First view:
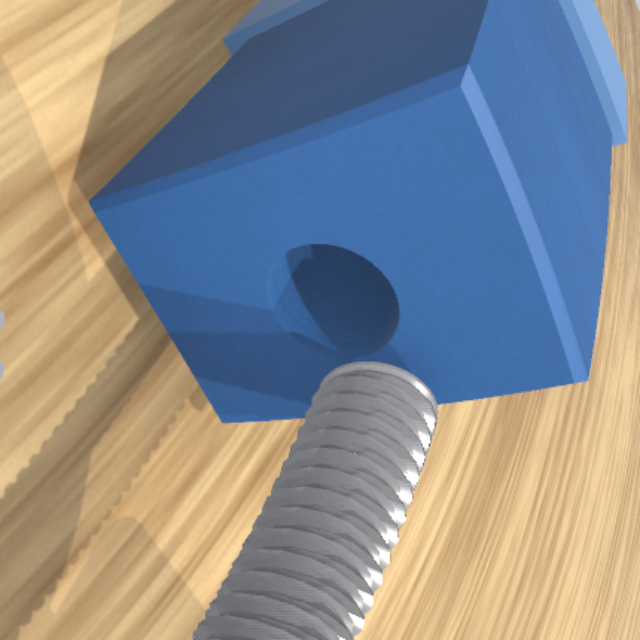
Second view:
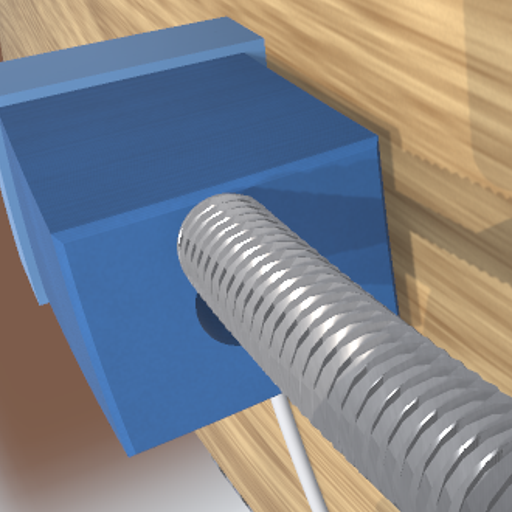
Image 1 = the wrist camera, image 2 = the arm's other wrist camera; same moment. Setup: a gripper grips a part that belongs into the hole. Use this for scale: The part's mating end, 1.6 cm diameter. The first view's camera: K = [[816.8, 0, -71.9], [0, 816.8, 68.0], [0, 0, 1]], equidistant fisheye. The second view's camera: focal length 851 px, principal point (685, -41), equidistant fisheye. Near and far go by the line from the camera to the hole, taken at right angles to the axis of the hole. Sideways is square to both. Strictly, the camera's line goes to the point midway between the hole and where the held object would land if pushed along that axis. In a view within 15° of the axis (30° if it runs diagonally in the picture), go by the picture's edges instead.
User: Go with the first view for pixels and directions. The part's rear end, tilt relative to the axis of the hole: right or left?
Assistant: right

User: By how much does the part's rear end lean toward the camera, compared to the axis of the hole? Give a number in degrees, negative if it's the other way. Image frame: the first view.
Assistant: -2

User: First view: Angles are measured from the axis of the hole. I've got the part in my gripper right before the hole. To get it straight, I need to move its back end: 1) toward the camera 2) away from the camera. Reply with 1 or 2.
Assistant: 1

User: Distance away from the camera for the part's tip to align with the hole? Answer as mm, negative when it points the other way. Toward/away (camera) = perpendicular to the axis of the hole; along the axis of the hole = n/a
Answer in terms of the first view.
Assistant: -8

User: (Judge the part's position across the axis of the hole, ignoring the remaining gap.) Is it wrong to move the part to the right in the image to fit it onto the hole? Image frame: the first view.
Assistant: Yes

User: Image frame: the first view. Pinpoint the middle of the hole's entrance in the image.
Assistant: (331, 303)

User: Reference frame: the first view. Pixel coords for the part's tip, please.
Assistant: (378, 403)

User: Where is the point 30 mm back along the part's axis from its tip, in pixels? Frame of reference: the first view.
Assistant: (285, 619)

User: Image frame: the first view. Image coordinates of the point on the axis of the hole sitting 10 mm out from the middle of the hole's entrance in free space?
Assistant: (300, 359)

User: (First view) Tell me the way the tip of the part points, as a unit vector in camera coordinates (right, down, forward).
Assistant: [0.61, -0.47, 0.64]

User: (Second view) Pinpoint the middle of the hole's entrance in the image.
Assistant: (245, 297)

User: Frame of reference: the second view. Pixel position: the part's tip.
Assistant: (225, 242)

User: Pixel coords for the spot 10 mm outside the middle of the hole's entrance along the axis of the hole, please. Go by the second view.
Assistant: (274, 328)

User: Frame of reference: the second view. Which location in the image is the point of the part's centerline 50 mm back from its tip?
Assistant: (409, 416)

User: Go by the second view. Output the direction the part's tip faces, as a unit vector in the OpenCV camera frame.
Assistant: [-0.76, -0.09, 0.64]

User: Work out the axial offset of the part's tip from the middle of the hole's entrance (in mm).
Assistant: 4 mm

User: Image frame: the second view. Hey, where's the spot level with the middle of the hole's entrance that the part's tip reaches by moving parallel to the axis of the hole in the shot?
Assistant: (214, 230)

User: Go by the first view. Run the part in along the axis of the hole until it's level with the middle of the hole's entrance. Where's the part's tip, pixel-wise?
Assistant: (389, 379)
